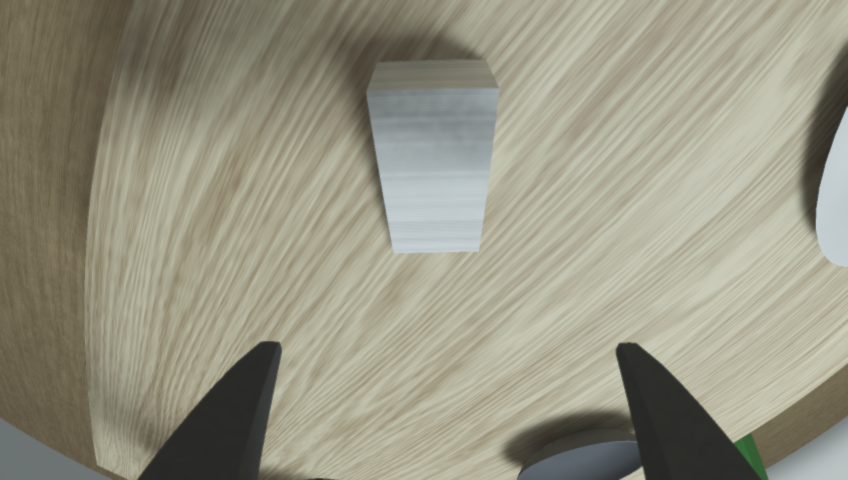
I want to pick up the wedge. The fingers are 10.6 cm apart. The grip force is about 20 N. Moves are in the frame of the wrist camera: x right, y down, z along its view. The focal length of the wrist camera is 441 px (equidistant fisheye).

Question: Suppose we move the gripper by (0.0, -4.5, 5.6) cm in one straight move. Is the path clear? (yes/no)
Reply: yes

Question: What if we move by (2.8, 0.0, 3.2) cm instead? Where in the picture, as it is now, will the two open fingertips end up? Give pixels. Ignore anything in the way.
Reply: (381, 327) and (645, 323)

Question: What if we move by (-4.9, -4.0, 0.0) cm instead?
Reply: (147, 218) and (466, 220)
